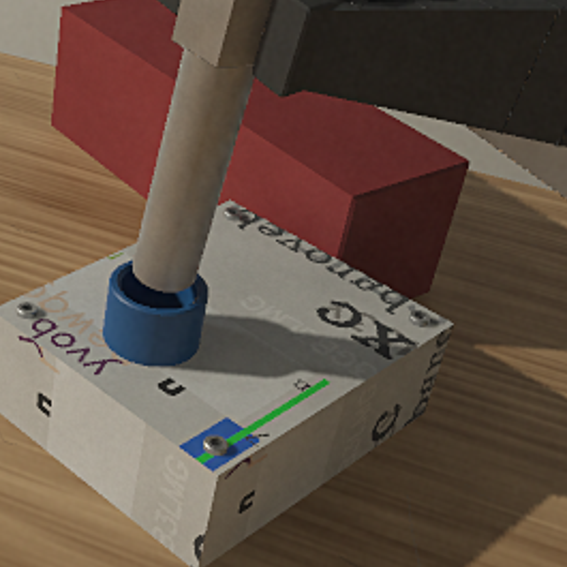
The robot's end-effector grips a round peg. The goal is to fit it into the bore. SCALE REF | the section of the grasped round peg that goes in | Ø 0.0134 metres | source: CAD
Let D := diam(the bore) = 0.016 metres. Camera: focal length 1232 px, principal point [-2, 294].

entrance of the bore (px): [159, 284]
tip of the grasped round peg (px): [162, 275]
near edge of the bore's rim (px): [155, 306]
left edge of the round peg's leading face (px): [138, 270]
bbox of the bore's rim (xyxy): [121, 262, 197, 306]
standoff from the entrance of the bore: 2.2 mm
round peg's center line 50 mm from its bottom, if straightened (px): [198, 51]
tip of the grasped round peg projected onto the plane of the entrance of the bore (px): [161, 284]
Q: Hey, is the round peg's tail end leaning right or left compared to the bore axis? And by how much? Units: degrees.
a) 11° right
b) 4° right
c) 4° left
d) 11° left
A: b
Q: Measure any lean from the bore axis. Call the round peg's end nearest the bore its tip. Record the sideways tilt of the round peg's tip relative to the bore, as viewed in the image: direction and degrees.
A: Left, 4°
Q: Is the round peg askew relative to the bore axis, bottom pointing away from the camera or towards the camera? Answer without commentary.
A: away
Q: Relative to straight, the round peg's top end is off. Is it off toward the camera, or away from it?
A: toward
